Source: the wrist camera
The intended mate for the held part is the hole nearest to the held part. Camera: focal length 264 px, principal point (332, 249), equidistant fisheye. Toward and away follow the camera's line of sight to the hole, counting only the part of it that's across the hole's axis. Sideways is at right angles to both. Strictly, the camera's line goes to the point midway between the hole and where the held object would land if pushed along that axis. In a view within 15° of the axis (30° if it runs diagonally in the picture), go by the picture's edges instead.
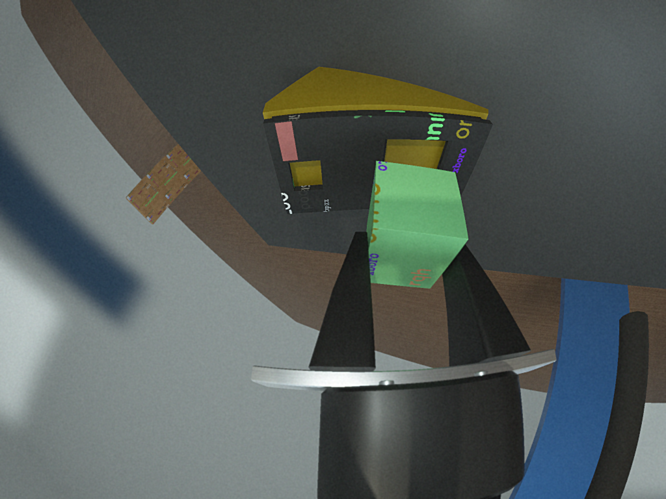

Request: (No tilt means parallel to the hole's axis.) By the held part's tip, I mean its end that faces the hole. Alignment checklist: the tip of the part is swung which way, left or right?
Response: right

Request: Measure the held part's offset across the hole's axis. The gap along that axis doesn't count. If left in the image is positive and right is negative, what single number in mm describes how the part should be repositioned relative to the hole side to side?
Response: -9 mm

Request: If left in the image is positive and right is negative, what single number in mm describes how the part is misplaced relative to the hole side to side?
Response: +9 mm

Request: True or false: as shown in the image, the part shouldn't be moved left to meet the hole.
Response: True

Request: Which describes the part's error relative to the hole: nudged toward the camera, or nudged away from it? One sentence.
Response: It's nudged toward the camera.

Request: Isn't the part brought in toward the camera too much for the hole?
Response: Yes
